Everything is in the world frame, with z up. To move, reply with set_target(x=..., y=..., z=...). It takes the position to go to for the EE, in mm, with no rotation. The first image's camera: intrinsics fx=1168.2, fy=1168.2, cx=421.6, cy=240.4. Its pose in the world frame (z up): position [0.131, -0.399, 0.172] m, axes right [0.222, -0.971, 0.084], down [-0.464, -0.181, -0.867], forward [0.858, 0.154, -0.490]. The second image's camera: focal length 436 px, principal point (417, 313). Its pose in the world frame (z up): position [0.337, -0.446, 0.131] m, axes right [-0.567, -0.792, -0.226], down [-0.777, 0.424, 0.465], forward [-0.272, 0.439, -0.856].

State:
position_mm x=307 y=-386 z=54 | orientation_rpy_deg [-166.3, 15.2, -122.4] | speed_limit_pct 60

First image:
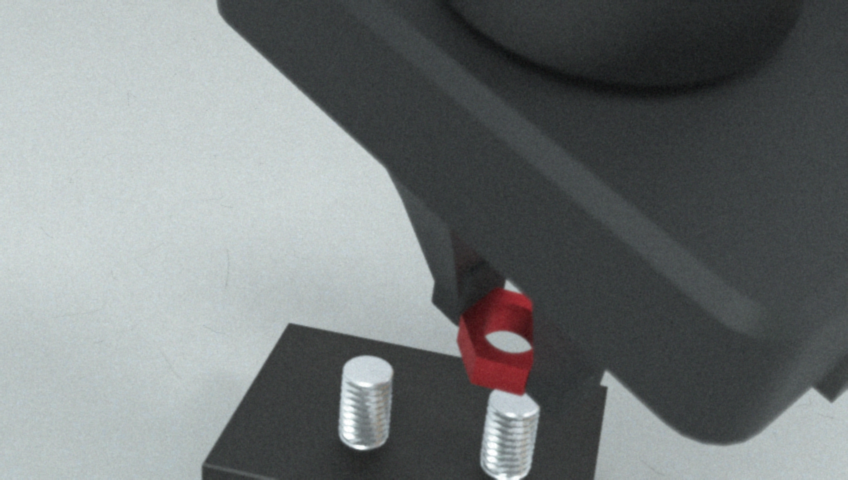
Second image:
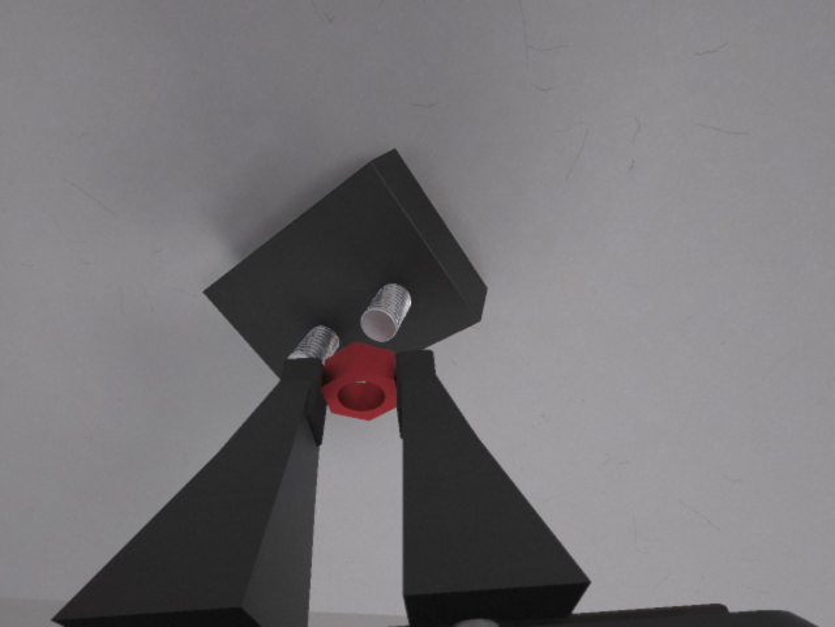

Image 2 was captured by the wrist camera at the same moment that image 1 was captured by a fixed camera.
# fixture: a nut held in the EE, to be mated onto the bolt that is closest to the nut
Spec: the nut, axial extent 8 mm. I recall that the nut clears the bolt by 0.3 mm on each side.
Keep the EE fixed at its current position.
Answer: set_target(x=307, y=-386, z=54)

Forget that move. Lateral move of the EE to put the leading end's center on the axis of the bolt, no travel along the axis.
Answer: set_target(x=311, y=-389, z=54)
